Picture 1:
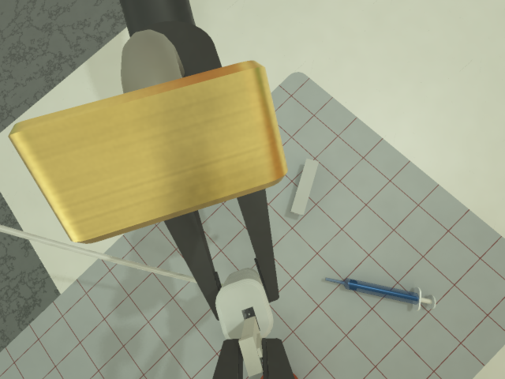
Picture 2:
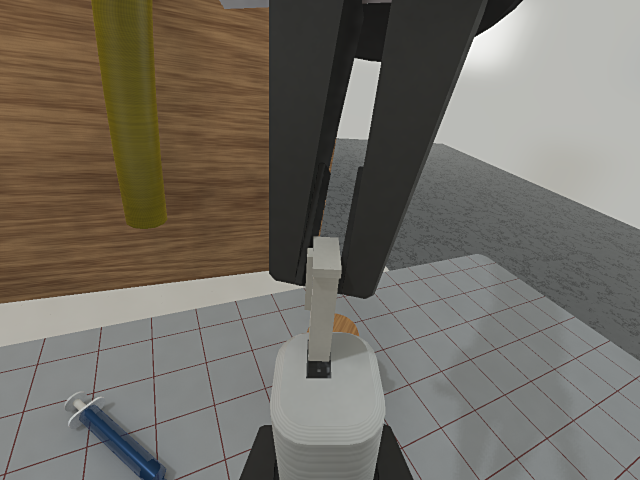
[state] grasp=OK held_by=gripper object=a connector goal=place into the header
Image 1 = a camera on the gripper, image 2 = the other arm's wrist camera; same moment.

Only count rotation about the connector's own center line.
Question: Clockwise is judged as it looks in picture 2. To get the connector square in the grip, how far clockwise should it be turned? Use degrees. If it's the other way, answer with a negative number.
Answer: 18
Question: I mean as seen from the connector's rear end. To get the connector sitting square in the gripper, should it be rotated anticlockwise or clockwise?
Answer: Clockwise
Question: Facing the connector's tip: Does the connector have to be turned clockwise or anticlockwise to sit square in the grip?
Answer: Anticlockwise
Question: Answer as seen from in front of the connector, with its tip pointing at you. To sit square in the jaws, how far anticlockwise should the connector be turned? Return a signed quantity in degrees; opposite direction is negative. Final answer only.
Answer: 18
